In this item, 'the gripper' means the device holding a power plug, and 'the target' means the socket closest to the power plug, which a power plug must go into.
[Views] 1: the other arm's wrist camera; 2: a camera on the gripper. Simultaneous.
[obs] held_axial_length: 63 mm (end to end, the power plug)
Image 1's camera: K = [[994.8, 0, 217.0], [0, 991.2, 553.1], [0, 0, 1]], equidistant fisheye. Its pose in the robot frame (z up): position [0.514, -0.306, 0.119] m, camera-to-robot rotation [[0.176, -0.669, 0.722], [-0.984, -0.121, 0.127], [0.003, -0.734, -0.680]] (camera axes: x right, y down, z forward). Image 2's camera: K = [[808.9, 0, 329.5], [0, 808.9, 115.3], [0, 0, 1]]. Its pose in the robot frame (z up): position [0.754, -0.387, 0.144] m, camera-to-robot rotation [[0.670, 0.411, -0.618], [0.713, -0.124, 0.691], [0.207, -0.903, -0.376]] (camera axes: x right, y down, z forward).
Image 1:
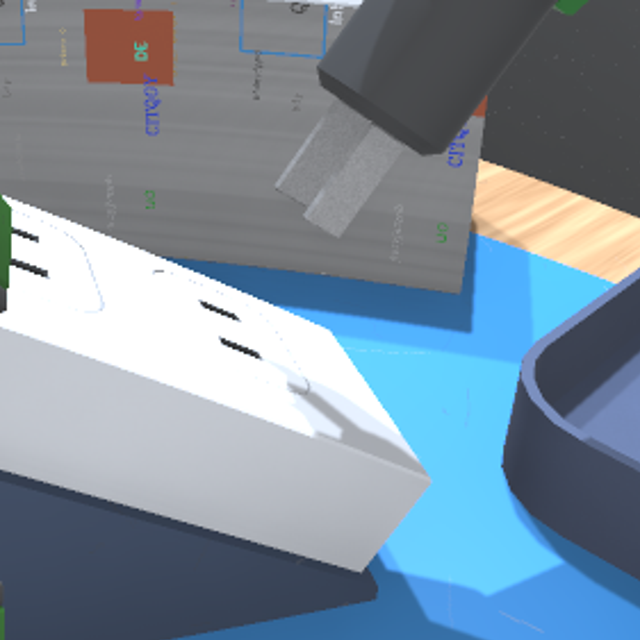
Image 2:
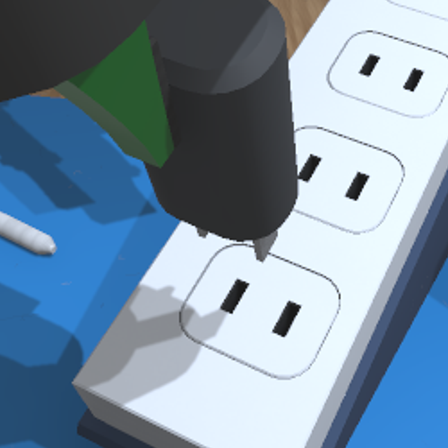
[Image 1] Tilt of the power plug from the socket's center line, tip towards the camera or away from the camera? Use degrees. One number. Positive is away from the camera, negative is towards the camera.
-3

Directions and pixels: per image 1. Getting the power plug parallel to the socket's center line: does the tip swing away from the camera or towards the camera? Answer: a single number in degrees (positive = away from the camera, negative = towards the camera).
3

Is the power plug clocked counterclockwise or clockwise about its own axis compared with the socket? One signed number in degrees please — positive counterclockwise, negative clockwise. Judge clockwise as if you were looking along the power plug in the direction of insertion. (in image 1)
1

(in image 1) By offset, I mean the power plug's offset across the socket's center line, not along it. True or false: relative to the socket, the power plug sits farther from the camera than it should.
False

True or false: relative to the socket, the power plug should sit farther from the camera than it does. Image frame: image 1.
True

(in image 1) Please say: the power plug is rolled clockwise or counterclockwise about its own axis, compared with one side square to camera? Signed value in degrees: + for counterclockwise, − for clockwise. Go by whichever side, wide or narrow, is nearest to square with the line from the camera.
30

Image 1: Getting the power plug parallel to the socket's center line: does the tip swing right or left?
Right

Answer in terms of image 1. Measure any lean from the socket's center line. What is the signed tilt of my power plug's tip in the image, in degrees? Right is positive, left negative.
-2°

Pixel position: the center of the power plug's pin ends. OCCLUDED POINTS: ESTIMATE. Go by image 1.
(304, 212)

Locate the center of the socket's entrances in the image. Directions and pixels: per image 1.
(229, 329)

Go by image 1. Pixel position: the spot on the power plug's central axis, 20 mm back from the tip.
(380, 106)

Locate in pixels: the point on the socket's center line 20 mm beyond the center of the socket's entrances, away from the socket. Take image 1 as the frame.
(294, 227)

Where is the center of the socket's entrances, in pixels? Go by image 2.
(260, 307)

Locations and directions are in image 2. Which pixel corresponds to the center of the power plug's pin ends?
(238, 236)

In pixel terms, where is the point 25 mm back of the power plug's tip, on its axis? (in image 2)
(223, 169)

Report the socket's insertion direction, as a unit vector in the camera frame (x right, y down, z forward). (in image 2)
[0.01, 0.63, 0.78]

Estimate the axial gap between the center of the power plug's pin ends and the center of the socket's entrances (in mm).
23.7

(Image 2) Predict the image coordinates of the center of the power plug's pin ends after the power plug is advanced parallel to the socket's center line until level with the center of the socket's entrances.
(248, 292)

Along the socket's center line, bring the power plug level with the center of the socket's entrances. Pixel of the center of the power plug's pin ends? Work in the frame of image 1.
(225, 336)
